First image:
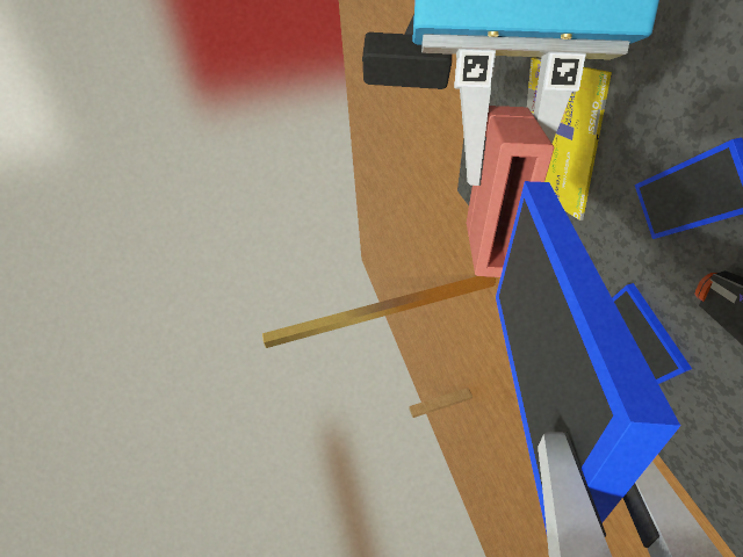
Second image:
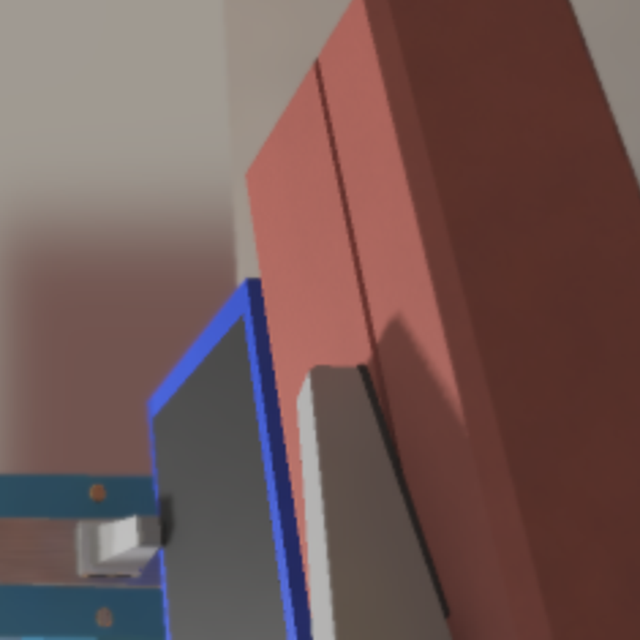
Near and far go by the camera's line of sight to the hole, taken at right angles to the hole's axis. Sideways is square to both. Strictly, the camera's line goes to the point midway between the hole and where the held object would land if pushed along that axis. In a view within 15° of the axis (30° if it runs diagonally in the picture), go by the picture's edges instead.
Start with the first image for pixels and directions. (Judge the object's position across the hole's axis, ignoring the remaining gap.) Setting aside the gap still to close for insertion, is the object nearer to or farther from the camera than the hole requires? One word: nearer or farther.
nearer
